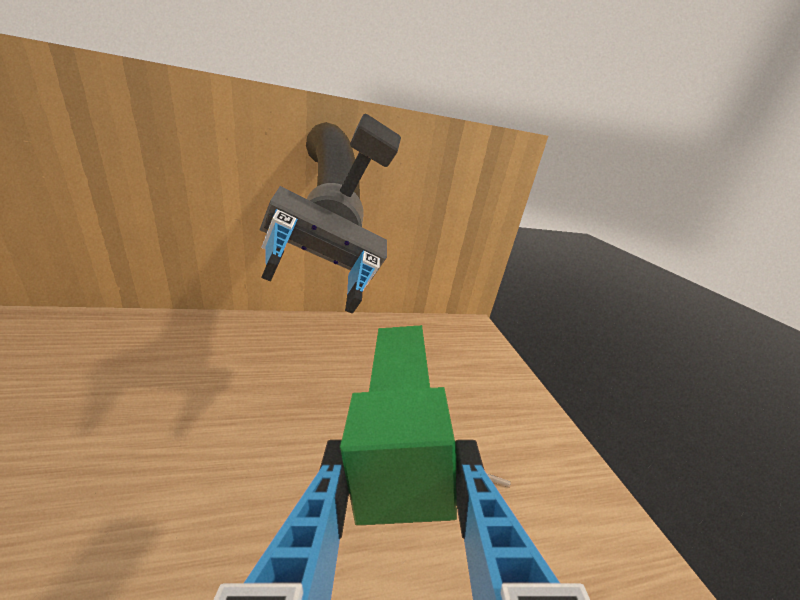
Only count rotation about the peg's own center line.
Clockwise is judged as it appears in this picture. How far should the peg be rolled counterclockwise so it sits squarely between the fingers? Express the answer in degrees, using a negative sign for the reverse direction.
-5

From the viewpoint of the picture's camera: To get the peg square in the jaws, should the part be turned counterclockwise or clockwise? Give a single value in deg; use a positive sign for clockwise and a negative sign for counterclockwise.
+5

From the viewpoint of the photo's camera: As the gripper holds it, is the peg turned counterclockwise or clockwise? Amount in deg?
5 degrees counterclockwise
